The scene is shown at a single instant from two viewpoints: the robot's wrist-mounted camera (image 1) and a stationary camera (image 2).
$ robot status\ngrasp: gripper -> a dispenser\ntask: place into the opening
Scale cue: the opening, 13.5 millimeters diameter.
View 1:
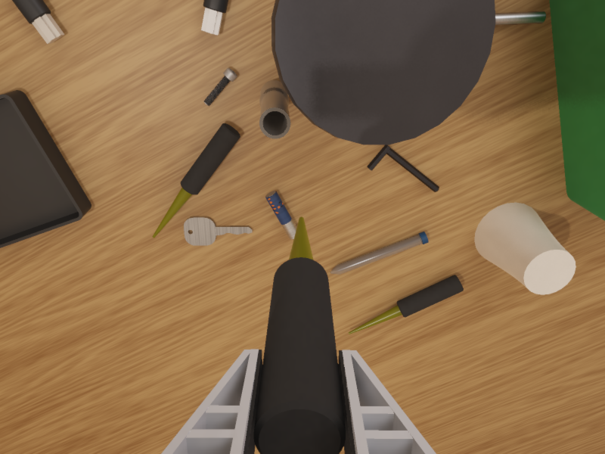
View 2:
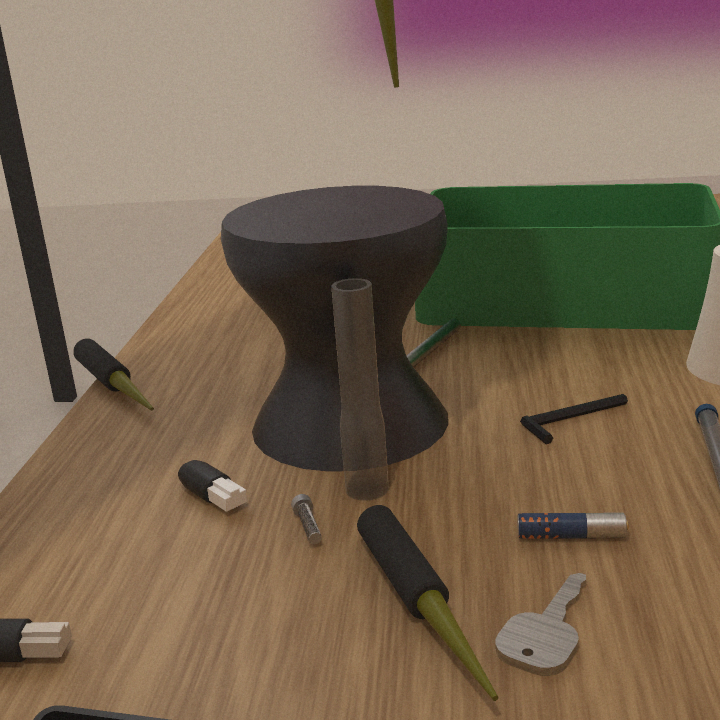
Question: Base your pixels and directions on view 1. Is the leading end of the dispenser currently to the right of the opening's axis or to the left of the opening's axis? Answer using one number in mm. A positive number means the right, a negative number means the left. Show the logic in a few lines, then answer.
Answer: Tip at (301, 219), opening at (275, 123)
Gap along the axis ≈ 81.1 mm
Pushed straight in, it lands at (292, 161)
Its miss has a component of 17.2 px to the right
Scale that way ≈ 1.77 px/mm
Offset = 17.2 / 1.77 = 9.7 mm
Final answer: 9.7
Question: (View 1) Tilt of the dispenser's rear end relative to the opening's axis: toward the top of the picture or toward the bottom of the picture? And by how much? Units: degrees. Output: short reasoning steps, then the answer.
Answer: Tip at (301, 219)
50 mm back along its center line: (301, 274)
If it were straight, that would be at (311, 284)
The difference has a component of 9.7 px toward the top of the picture
At about 2.74 px/mm, that's 9.7 / 2.74 = 3.5 mm
Its rear end leans asin(3.5 / 50) = 4° that way, so its tip points toward the bottom of the picture
Final answer: 4° up
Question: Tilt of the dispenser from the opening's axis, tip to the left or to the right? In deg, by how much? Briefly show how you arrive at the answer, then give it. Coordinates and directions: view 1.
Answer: Tip at (301, 219)
50 mm back along its center line: (301, 274)
If it were straight, that would be at (311, 284)
The difference has a component of 10.1 px to the left
At about 3.2 px/mm, that's 10.1 / 3.2 = 3.2 mm
Its rear end leans asin(3.2 / 50) = 4° that way, so its tip points to the right
Final answer: 4° right
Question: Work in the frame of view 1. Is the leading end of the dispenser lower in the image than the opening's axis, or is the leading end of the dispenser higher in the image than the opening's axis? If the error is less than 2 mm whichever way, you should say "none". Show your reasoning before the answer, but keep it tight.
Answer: Tip at (301, 219), opening at (275, 123)
Gap along the axis ≈ 81.1 mm
Pushed straight in, it lands at (292, 161)
Its miss has a component of 38.2 px toward the bottom of the picture
Scale that way ≈ 1.74 px/mm
Offset = 38.2 / 1.74 = 22.0 mm
Final answer: Lower
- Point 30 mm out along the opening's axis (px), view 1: (275, 136)
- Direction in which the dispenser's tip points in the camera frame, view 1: [0.00, -0.36, 0.93]
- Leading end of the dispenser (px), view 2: (396, 87)
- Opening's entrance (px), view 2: (351, 284)
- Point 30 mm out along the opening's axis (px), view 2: (346, 216)
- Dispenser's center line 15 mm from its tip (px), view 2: (390, 47)
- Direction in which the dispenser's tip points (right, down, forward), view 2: [0.16, 0.90, 0.40]
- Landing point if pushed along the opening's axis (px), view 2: (407, 283)
